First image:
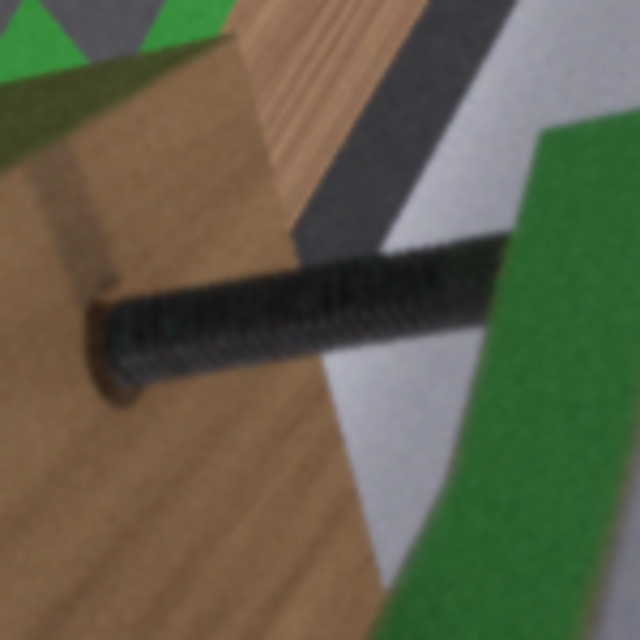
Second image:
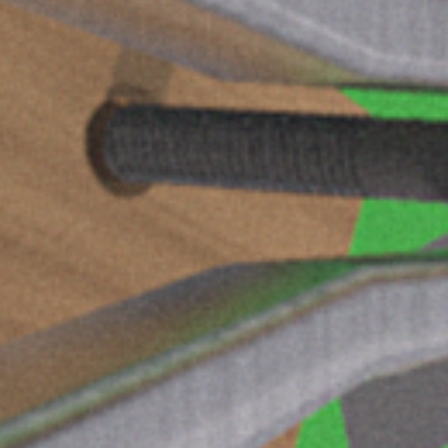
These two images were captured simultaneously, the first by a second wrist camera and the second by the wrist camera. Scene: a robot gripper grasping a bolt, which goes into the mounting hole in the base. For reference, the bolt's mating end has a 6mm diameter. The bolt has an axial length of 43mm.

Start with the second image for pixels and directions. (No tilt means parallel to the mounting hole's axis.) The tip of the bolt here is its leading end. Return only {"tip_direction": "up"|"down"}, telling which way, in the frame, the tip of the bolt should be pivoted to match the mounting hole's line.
{"tip_direction": "down"}
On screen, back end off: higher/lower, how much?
Lower, 2°
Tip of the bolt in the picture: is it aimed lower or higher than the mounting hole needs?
higher
